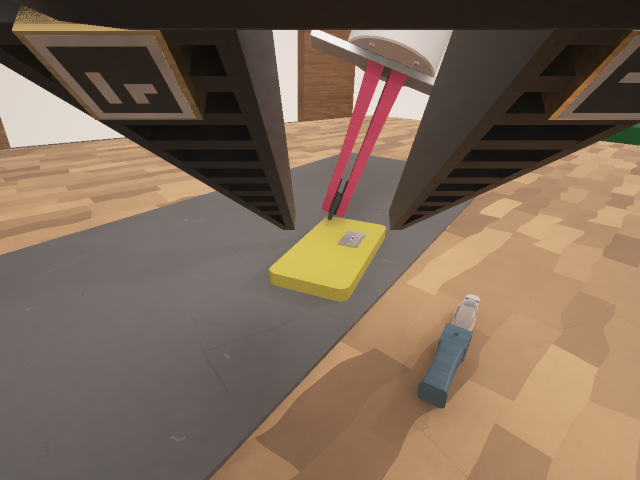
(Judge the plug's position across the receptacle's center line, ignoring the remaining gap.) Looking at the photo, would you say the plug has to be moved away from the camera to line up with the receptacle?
No
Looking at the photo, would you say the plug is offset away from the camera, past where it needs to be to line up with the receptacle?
Yes
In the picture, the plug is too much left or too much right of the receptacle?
Too much left
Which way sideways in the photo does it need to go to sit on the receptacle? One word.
right
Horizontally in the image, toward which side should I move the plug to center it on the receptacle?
The right.
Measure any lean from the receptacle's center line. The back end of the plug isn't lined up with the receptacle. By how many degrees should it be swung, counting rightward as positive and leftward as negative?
-19°
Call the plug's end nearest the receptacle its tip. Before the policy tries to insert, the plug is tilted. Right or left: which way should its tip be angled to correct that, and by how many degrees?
Right, 19 degrees
